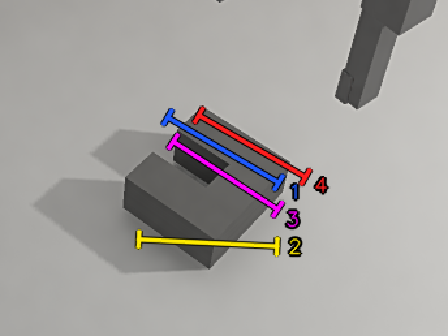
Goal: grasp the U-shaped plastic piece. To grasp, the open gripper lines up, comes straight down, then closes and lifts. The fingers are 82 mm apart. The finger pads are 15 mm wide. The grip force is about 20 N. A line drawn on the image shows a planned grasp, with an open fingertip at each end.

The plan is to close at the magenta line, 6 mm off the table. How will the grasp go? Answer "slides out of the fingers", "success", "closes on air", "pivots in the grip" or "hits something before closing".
success
